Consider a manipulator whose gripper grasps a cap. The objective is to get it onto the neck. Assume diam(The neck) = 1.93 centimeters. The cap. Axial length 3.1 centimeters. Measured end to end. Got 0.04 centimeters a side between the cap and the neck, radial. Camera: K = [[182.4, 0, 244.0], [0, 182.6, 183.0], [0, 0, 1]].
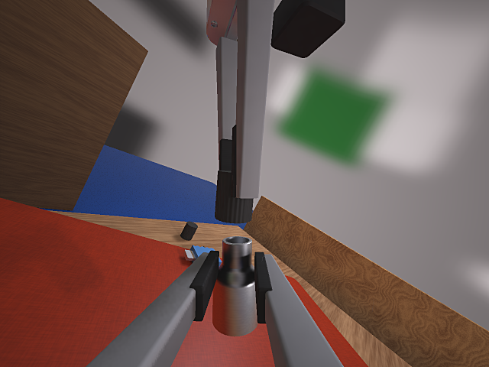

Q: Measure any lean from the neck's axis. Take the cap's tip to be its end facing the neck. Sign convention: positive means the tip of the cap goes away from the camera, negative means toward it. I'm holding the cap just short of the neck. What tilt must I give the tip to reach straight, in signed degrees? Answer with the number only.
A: -7
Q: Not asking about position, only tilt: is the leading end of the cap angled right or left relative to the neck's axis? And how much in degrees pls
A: Left, 3°
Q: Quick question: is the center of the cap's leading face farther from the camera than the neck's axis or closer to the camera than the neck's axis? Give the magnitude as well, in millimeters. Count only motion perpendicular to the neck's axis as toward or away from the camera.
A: Can't tell exactly from this view: somewhere between 0.0 mm and 10.0 mm farther. A closer look or another angle would help.
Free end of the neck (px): (237,239)
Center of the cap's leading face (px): (233,217)
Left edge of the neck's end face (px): (222,239)
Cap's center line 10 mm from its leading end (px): (234,203)
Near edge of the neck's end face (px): (237,244)
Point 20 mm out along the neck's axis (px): (237,209)
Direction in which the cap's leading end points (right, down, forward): [-0.09, 0.99, 0.10]
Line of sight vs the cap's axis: 74°
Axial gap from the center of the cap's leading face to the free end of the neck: 13.6 mm
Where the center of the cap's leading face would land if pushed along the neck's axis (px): (232,237)
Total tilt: 8°
